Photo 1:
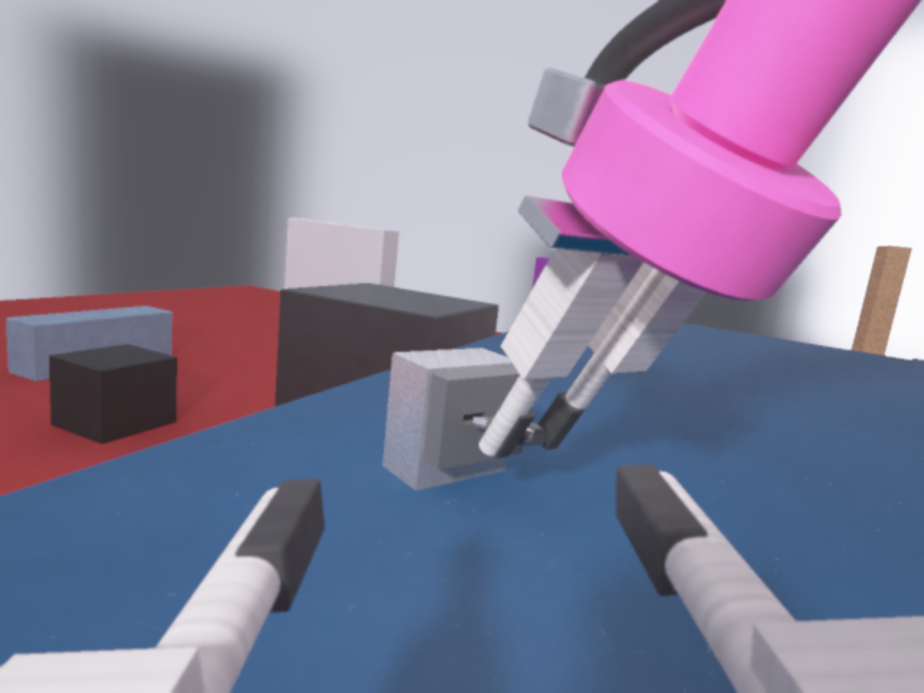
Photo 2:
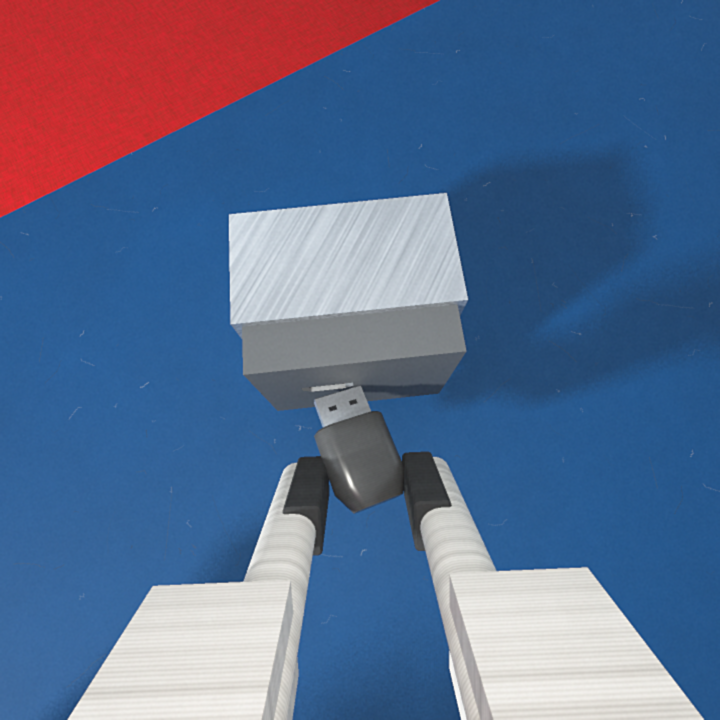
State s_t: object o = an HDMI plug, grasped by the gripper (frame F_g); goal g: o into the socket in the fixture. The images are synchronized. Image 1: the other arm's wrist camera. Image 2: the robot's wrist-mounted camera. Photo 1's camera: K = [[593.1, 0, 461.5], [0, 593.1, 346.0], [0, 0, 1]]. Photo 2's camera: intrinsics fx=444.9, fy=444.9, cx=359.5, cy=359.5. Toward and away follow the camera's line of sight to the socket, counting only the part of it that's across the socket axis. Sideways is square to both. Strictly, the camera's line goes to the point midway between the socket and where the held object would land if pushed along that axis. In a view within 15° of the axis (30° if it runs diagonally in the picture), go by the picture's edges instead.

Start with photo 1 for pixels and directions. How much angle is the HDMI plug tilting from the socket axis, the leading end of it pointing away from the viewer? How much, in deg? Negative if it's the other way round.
-12
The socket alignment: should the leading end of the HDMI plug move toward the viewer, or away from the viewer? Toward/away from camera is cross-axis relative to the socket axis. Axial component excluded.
toward
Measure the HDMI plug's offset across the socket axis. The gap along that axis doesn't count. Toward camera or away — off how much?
3 mm away from the camera.
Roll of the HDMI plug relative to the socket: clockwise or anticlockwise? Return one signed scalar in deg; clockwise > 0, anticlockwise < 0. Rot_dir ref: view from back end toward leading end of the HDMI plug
+13
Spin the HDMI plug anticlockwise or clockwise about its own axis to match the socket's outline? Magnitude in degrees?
anticlockwise, 13 degrees
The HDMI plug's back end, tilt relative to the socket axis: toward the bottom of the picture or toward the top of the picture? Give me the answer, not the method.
up
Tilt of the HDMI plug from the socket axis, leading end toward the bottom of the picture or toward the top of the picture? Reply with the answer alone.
down
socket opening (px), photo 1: (474, 418)
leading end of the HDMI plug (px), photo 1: (480, 421)
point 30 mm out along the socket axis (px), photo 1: (517, 439)
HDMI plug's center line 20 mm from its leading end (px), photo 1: (516, 431)
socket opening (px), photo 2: (328, 387)
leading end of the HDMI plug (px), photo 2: (336, 394)
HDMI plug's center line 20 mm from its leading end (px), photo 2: (361, 459)
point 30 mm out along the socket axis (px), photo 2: (337, 496)
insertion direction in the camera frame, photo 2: [-0.11, -0.95, 0.31]
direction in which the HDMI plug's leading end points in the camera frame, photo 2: [-0.36, -0.86, 0.36]
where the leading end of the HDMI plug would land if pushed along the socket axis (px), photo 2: (336, 387)
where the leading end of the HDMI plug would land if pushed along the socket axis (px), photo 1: (478, 420)
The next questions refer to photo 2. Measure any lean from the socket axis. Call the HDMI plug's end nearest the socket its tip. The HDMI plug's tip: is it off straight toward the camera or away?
Away, by 5°.
